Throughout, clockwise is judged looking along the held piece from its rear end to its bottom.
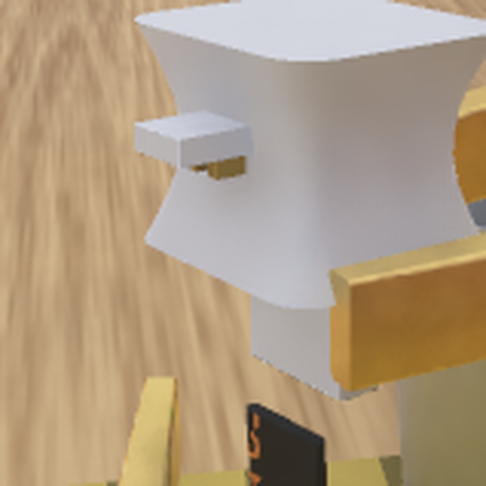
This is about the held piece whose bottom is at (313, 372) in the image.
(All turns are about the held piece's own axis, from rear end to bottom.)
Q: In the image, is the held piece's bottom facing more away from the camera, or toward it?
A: Away

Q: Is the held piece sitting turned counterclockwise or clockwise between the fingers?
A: Counterclockwise

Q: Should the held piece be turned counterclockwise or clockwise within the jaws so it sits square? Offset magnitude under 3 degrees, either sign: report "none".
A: Clockwise
